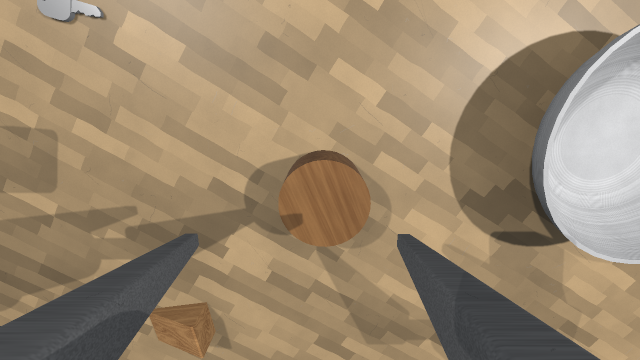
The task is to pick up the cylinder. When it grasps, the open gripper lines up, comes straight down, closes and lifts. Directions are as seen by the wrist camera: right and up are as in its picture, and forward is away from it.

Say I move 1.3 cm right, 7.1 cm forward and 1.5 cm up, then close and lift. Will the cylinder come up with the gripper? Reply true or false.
true

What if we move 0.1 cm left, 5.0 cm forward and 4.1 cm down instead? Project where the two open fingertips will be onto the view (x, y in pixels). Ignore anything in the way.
(231, 286) and (372, 286)

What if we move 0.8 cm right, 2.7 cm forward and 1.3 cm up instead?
(234, 205) and (398, 205)

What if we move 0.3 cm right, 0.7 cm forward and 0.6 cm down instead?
(211, 249) and (400, 249)

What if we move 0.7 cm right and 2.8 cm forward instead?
(232, 228) and (394, 228)

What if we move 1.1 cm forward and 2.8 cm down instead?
(208, 291) and (391, 292)

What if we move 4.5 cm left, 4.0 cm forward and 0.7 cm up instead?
(154, 212) and (304, 213)

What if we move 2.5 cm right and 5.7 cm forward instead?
(274, 220) and (410, 220)
